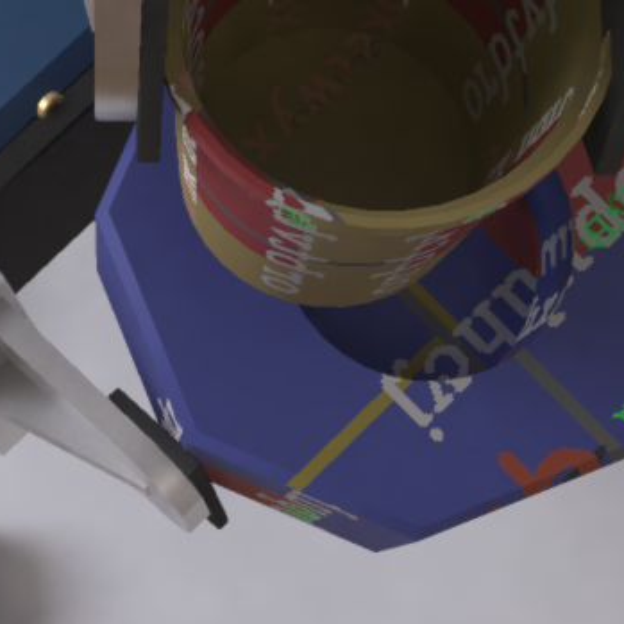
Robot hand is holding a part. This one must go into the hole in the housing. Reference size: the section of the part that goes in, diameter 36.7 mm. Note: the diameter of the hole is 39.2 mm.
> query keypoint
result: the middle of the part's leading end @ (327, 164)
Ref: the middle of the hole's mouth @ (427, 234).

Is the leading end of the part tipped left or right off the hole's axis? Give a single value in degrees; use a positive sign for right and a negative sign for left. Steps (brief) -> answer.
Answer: Leading end at (327, 164)
30 mm back along its center line: (373, 38)
If it were straight, that would be at (380, 55)
The difference has a component of 5.8 px left
At about 9.97 px/mm, that's 5.8 / 9.97 = 0.6 mm
Its back end leans asin(0.6 / 30) = 1° that way, so its leading end points right
=> 1
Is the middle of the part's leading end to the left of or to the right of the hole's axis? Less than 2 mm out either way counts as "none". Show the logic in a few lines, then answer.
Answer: Leading end at (327, 164), hole at (427, 234)
Gap along the axis ≈ 10.5 mm
Pushed straight in, it lands at (313, 193)
Its miss has a component of 112.9 px left
Scale that way ≈ 7.56 px/mm
Offset = 112.9 / 7.56 = 14.9 mm
=> left
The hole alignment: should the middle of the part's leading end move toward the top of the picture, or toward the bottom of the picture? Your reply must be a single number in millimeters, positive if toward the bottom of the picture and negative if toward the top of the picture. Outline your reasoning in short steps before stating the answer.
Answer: Leading end at (327, 164), hole at (427, 234)
Gap along the axis ≈ 10.5 mm
Pushed straight in, it lands at (313, 193)
Its miss has a component of 41.3 px toward the top of the picture
Scale that way ≈ 7.41 px/mm
Offset = 41.3 / 7.41 = 5.6 mm
=> 5.6
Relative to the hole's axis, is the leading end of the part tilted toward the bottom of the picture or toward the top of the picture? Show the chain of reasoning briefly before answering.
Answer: Leading end at (327, 164)
30 mm back along its center line: (373, 38)
If it were straight, that would be at (380, 55)
The difference has a component of 16.8 px toward the top of the picture
At about 9.67 px/mm, that's 16.8 / 9.67 = 1.7 mm
Its back end leans asin(1.7 / 30) = 3° that way, so its leading end points toward the bottom of the picture
=> down
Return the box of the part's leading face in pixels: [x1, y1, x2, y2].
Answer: [180, 26, 474, 306]
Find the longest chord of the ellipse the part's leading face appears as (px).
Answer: 297 px
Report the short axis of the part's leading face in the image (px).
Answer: 279 px
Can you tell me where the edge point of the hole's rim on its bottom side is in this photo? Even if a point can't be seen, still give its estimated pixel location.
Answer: (429, 381)
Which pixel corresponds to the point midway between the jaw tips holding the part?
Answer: (364, 103)
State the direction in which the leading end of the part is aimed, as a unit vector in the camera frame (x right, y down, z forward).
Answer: [0.00, 0.14, 0.99]
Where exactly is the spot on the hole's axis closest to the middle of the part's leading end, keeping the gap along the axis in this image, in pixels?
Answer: (448, 208)
